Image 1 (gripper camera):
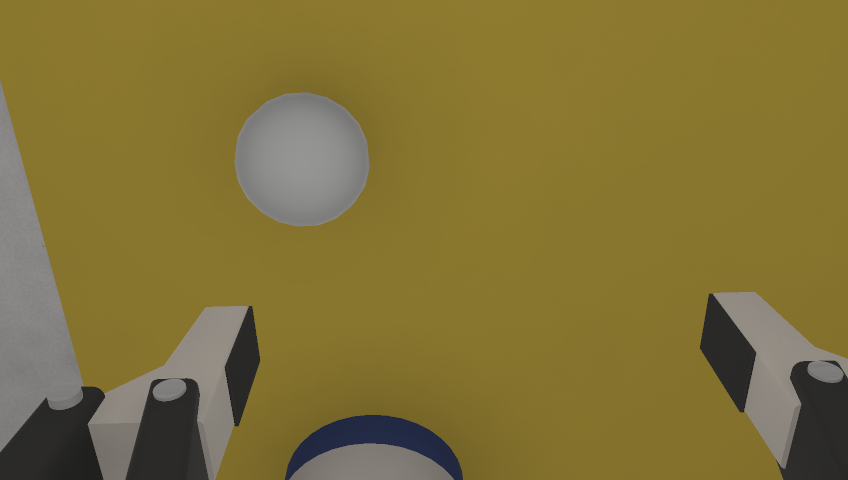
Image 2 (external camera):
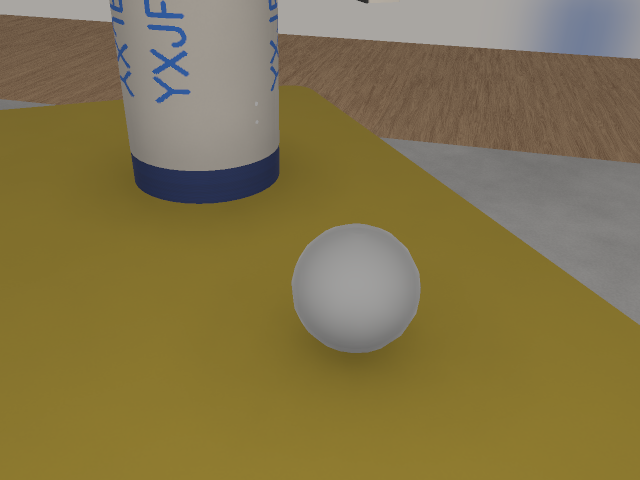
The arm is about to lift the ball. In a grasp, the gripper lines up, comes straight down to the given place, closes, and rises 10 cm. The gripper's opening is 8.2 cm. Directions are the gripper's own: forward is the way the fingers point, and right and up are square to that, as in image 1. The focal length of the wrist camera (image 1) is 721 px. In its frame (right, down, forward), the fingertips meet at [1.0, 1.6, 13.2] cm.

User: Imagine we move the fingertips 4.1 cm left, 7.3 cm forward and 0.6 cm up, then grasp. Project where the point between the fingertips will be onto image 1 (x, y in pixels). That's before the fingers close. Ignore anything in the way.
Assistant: [305, 167]

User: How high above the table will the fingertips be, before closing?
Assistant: 2.0 cm

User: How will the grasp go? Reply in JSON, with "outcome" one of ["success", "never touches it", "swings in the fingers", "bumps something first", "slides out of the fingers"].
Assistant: {"outcome": "success"}
